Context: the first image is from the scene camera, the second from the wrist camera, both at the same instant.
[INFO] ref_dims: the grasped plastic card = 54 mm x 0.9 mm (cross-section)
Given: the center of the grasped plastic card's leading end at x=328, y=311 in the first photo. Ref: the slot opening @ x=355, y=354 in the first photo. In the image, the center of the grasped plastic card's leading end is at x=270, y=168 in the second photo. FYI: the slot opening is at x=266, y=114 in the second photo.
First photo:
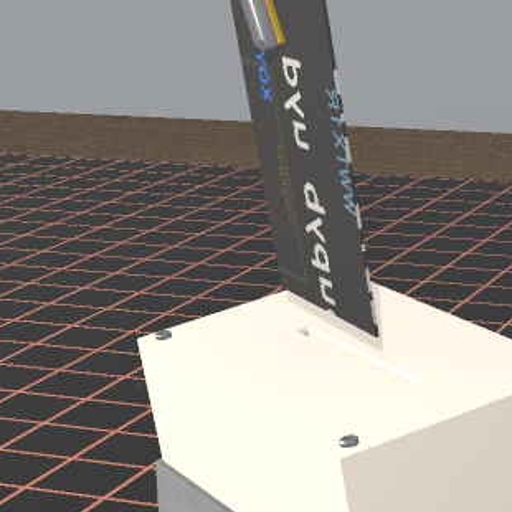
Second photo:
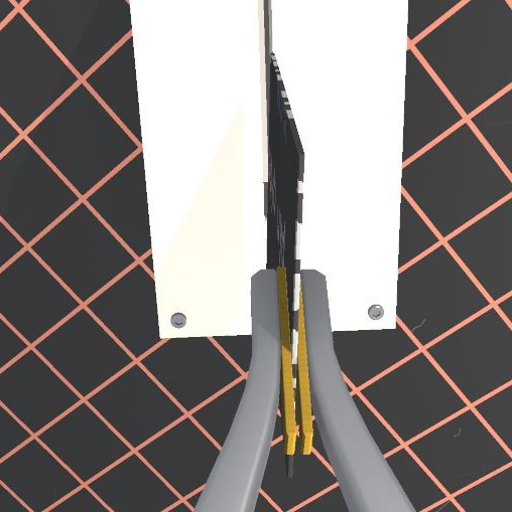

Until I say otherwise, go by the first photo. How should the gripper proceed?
Turn the grasped plastic card 3° counterclockwise, as seen from its tail end. Move the grasped plastic card 5.0 mm right and 9.8 mm towards the camera. Then slide it straight in.
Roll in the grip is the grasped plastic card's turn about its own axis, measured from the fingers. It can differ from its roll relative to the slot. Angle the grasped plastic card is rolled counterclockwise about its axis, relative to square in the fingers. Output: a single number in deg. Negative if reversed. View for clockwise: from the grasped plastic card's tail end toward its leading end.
0
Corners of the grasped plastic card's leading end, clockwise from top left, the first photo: x=283, y=289, x=287, y=288, x=376, y=335, x=373, y=336
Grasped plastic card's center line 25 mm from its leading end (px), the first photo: x=311, y=215
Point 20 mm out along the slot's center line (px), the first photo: x=343, y=278
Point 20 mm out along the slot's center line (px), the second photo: x=269, y=134
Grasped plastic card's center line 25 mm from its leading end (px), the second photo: x=275, y=201
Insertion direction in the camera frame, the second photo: [0.00, -0.42, 0.91]
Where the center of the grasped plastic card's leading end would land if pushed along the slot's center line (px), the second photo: x=268, y=158
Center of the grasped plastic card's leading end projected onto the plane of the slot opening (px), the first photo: x=333, y=344
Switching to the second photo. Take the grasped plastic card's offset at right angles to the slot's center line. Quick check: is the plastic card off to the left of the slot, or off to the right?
It's off to the right.
